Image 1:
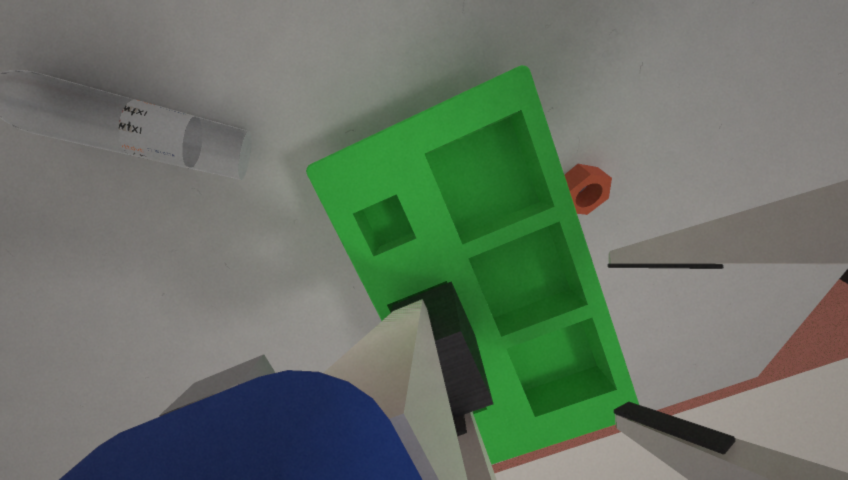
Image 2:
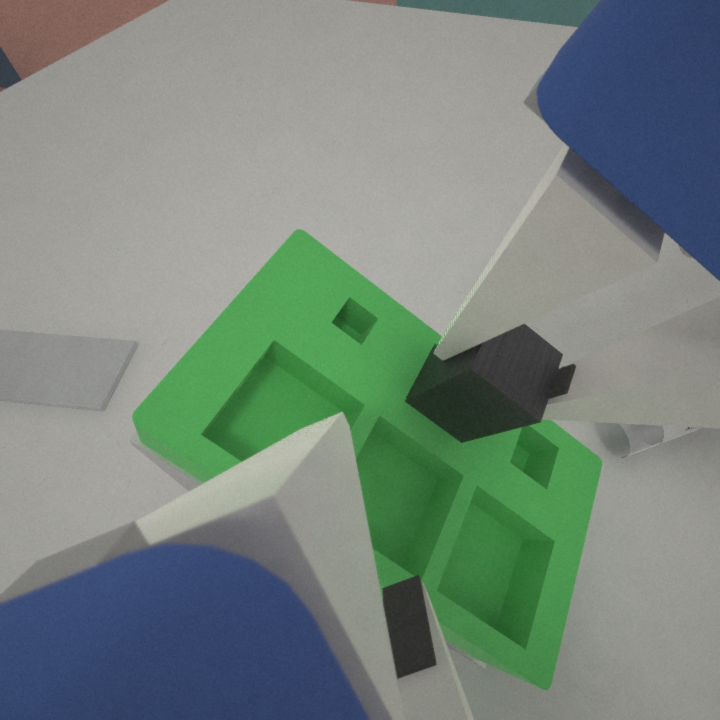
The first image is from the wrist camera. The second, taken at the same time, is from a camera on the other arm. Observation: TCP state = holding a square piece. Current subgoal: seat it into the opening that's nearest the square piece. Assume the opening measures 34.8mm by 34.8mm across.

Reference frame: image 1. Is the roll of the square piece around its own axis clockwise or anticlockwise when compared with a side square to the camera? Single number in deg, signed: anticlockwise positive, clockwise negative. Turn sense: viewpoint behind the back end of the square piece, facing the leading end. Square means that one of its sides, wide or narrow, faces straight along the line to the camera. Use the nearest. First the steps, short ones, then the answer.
Across its leading end, its midline runs from [405, 331] to [463, 308]
Square to the camera, that would run from [403, 320] to [465, 319]
So it's rolled about 22° anticlockwise
Answer: 22
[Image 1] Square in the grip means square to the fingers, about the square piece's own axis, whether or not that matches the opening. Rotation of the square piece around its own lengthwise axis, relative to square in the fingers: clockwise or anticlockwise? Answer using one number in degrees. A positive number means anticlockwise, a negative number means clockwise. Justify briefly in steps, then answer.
Across its leading end, its midline runs from [405, 331] to [463, 308]
Square in the fingers, that would run from [405, 331] to [463, 308]
So it's rolled about 0°
Answer: 0
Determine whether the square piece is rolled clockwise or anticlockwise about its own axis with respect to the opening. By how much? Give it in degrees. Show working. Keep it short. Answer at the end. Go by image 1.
Across its leading end, its midline runs from [405, 331] to [463, 308]
Matched to the opening, that would run from [405, 331] to [463, 308]
So it's rolled about 0°
Answer: 0 degrees
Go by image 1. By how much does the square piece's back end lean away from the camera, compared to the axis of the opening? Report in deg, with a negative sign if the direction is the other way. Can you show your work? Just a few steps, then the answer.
If it were straight, the square piece would be seen about 28° from end-on
It's seen about 28° from end-on
Its back end leans 28 - 28 = 0°
Answer: 0
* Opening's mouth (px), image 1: [429, 320]
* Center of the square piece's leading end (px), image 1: [434, 320]
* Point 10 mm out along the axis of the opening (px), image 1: [429, 330]
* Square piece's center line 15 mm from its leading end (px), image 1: [434, 334]
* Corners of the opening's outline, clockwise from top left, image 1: [386, 304], [446, 280], [471, 335], [413, 357]
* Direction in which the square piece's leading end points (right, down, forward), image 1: [0.02, -0.23, 0.97]
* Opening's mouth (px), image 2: [448, 390]
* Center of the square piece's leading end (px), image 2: [447, 393]
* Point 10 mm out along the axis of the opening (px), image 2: [460, 384]
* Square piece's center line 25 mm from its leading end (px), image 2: [479, 379]
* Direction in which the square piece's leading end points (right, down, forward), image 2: [-0.38, 0.32, 0.87]
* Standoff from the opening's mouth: 0.9 mm
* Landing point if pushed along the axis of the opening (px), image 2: [445, 394]
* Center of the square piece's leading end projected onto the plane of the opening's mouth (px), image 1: [434, 319]
